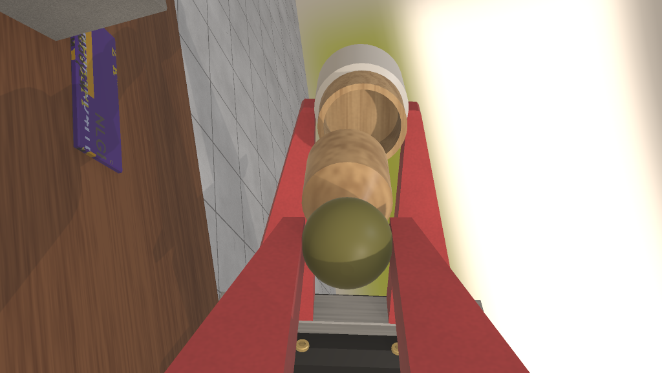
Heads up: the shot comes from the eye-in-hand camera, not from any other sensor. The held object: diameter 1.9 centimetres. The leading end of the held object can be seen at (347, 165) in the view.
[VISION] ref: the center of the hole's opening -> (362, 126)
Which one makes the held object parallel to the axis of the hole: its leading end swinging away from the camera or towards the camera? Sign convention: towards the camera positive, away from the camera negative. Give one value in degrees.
0

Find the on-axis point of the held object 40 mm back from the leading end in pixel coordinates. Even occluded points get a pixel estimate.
(347, 265)

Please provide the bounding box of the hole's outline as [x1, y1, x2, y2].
[323, 89, 401, 161]

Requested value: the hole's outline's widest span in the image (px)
78 px

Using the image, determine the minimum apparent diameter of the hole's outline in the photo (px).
72 px

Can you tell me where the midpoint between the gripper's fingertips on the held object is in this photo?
(347, 231)

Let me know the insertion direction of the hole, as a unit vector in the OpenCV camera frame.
[0.03, -0.47, 0.88]

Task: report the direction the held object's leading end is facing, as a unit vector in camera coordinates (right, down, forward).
[0.03, -0.47, 0.88]

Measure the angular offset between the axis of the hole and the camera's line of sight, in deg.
22°

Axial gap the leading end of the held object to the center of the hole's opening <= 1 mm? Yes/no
No

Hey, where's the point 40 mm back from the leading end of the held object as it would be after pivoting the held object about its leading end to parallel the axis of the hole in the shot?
(347, 265)

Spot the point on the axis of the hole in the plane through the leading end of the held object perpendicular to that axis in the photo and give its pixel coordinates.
(364, 165)

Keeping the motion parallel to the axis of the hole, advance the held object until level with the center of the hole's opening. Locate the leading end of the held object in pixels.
(347, 126)
